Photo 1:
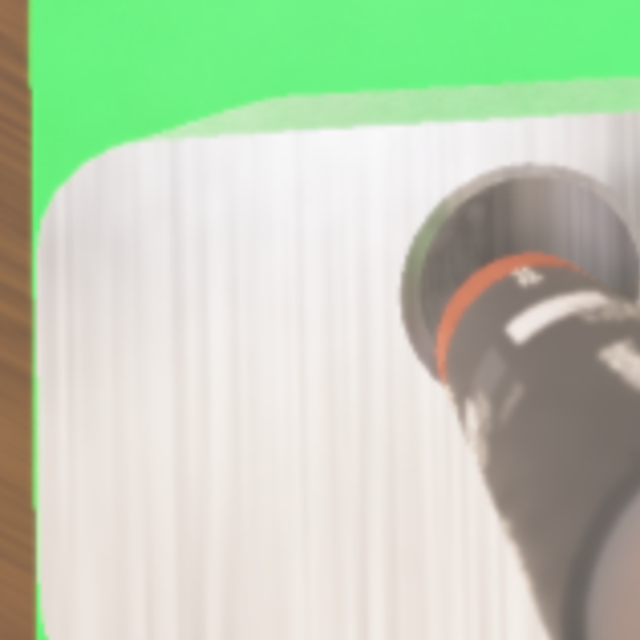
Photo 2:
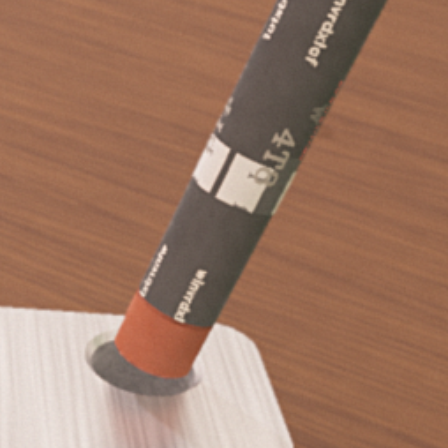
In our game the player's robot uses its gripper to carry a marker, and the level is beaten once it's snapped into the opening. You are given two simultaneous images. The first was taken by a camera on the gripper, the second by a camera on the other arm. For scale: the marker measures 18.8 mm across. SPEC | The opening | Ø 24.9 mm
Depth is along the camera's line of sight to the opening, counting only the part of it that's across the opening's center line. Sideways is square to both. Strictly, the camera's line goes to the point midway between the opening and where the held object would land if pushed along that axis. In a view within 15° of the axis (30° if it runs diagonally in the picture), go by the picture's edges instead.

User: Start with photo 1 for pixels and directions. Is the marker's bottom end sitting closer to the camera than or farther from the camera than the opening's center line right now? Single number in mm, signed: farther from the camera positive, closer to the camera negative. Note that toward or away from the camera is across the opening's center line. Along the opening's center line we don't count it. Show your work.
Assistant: Photo 1: leading end at [524, 339], opening at [529, 288]
Photo 2: leading end at [150, 357], opening at [144, 360]
Let g be the gap along the axis, d the offset away from photo 1's camera, and s the offset to the right in photo 1
s ≈ 2.6 mm
In photo 1 it looks 4.8 mm out along the axis: 0.25 g + 0.97 d - 0.03 s = 4.8
In photo 2 it looks 0.9 mm out along the axis: 0.85 g - 0.5 d - 0.17 s = 0.9
Solving: g = 3.9 mm, d = 4.0 mm
Final answer: +4.0

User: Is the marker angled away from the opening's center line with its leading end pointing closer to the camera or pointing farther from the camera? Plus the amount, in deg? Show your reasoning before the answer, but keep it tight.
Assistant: Leading end at [524, 339]
50 mm back along its center line: [595, 423]
If it were straight, that would be at [430, 502]
The difference has a component of 139.7 px closer to the camera
At about 13.09 px/mm, that's 139.7 / 13.09 = 10.7 mm
Its rear end leans asin(10.7 / 50) = 12° that way, so its leading end points farther from the camera
Final answer: 12° farther

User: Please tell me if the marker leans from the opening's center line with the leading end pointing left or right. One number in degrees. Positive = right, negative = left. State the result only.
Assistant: -9
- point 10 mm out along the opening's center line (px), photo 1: [515, 309]
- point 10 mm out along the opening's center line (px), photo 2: [152, 324]
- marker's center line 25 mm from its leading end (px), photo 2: [199, 260]
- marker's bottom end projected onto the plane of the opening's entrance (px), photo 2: [147, 372]
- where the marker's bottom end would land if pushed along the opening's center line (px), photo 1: [529, 330]
